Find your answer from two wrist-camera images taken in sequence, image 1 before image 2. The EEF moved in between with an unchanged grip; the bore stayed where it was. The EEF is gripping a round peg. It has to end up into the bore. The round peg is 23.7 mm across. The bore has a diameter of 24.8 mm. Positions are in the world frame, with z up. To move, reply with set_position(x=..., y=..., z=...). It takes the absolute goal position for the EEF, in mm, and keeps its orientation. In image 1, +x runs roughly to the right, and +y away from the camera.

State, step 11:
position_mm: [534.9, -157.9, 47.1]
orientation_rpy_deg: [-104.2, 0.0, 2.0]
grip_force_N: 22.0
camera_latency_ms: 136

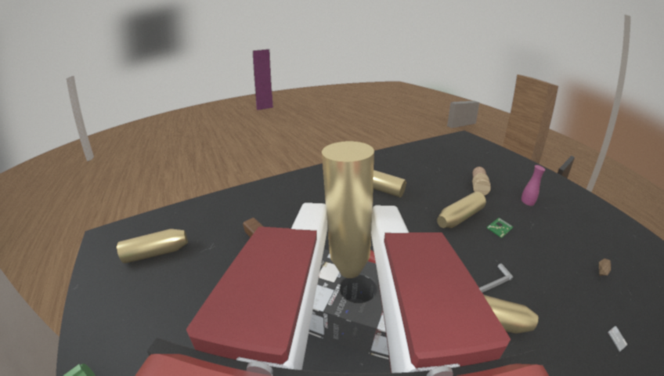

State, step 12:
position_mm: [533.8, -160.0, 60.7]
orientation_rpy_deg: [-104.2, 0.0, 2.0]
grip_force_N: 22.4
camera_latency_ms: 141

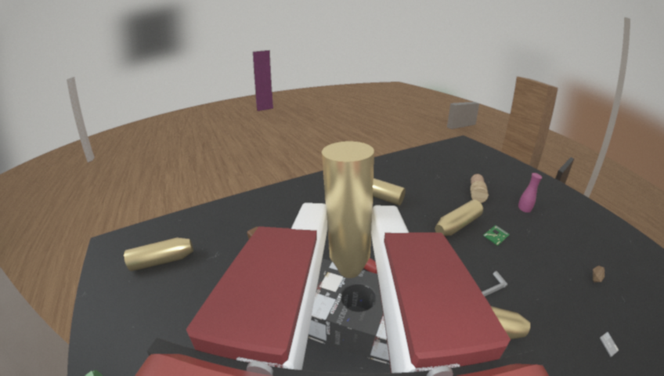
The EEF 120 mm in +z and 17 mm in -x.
set_position(x=516.8, y=-160.0, z=180.7)

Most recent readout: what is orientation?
[-104.2, 0.0, 2.0]

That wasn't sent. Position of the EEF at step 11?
[534.9, -157.9, 47.1]
